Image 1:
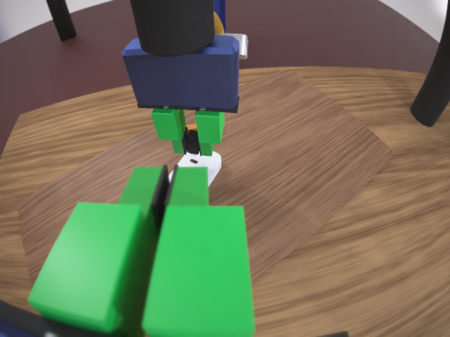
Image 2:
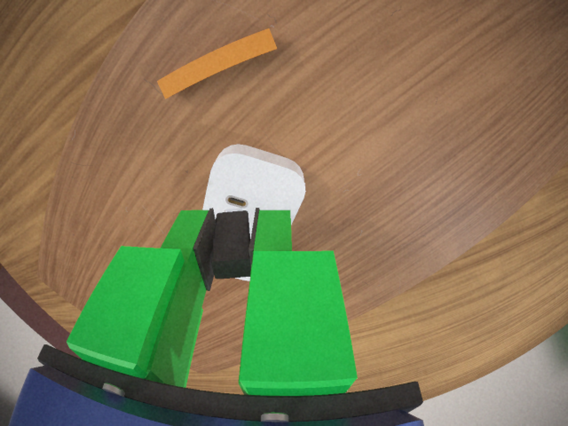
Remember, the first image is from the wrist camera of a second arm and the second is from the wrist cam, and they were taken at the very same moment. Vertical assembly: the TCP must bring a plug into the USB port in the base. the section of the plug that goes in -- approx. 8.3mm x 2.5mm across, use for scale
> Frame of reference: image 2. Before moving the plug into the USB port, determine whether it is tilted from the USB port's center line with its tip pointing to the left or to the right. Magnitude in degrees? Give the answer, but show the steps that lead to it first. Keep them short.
Tip at (233, 210)
30 mm back along its center line: (232, 255)
If it were straight, that would be at (221, 258)
The difference has a component of 10.4 px to the right
At about 2.88 px/mm, that's 10.4 / 2.88 = 3.6 mm
Its rear end leans asin(3.6 / 30) = 7° that way, so its tip points to the left
Final answer: 7 degrees left

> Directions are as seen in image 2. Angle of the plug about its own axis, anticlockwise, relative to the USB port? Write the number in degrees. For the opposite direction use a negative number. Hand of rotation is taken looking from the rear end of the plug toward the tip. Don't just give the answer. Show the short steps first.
Across its tip, its midline runs from (224, 211) to (242, 209)
Matched to the USB port, that would run from (224, 208) to (242, 212)
So it's rolled about 20° anticlockwise
Final answer: 20

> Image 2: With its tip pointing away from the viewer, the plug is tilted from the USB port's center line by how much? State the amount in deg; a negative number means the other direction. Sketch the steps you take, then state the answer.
Tip at (233, 210)
30 mm back along its center line: (232, 255)
If it were straight, that would be at (221, 258)
The difference has a component of 5.2 px toward the viewer
At about 2.0 px/mm, that's 5.2 / 2.0 = 2.6 mm
Its rear end leans asin(2.6 / 30) = 5° that way, so its tip points away from the viewer
Final answer: 5

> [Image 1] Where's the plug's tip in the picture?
(193, 154)

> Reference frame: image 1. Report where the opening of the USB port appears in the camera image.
(193, 161)

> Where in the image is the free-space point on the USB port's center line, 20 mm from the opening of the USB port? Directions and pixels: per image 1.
(192, 150)

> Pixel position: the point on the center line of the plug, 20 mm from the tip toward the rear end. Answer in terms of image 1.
(194, 143)

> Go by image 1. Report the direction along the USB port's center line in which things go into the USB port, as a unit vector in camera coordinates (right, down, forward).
[0.02, 0.56, 0.83]

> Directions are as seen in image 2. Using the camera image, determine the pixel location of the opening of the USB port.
(236, 201)

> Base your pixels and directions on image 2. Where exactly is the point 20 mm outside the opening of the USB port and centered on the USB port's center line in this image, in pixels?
(230, 227)

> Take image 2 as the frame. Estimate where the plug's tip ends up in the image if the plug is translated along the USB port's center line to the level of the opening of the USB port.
(236, 198)

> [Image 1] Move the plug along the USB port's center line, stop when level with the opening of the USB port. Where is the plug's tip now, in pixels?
(194, 160)
